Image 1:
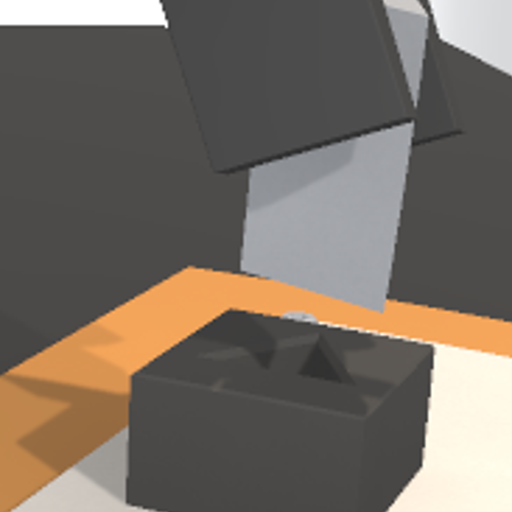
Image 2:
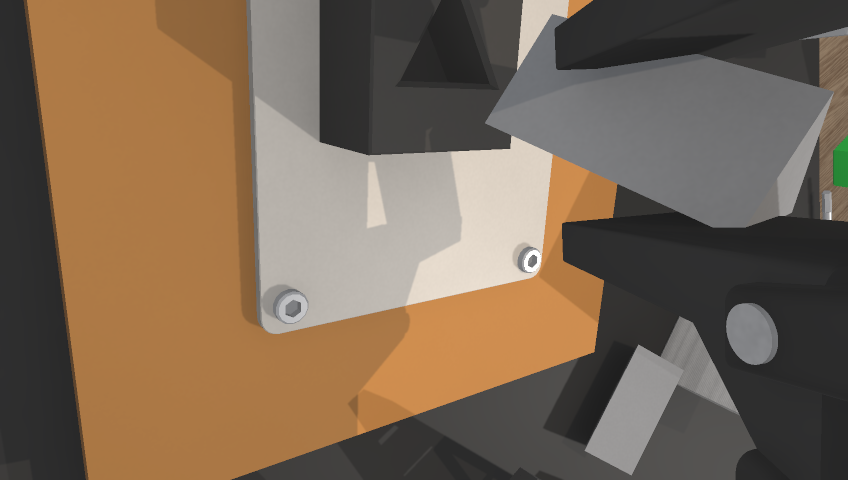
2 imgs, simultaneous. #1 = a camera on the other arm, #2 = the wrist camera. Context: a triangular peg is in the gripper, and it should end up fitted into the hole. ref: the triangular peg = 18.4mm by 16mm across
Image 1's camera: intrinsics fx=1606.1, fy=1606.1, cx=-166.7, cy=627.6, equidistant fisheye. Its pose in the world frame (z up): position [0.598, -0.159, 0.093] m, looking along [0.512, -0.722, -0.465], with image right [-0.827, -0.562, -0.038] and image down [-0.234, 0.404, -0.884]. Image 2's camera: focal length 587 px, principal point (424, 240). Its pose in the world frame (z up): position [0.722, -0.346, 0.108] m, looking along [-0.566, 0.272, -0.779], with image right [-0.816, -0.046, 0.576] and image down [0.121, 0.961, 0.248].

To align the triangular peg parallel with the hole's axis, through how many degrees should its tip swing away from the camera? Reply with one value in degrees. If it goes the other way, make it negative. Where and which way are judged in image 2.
8

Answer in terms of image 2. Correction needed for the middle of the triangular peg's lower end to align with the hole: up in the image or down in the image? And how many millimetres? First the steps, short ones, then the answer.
Tip at (532, 86), hole at (452, 48)
Gap along the axis ≈ 13.5 mm
Pushed straight in, it lands at (475, 83)
Its miss has a component of 34.1 px down in the image
Scale that way ≈ 6.23 px/mm
Offset = 34.1 / 6.23 = 5.5 mm
=> up, 5.5 mm

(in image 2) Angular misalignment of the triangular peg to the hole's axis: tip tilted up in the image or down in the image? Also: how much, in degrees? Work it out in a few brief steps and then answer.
Tip at (532, 86)
30 mm back along its center line: (720, 157)
If it were straight, that would be at (722, 98)
The difference has a component of 62.9 px down in the image
At about 8.68 px/mm, that's 62.9 / 8.68 = 7.2 mm
Its tail end leans asin(7.2 / 30) = 14° that way, so its tip points up in the image
=> up, 14 deg

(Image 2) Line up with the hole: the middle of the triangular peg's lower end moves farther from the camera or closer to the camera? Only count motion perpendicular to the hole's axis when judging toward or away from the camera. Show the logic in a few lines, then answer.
Image 2: tip at (532, 86), hole at (452, 48)
Image 1: tip at (325, 271), hole at (290, 357)
Let g be the gap along the axis, d the offset away from image 2's camera, and s the offset downward in image 2
s ≈ 5.5 mm
In image 2 it looks 12.3 mm out along the axis: 0.61 g + 0.79 d - 0.03 s = 12.3
In image 1 it looks 10.8 mm out along the axis: 0.95 g - 0.09 d - 0.29 s = 10.8
Solving: g = 13.6 mm, d = 5.3 mm
=> closer
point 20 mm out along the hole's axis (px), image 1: (299, 206)
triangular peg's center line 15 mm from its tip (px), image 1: (339, 163)
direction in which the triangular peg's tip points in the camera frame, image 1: [0.05, 0.72, 0.69]
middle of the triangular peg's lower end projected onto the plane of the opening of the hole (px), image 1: (317, 375)

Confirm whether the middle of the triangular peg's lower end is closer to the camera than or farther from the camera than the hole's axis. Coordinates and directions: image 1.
closer
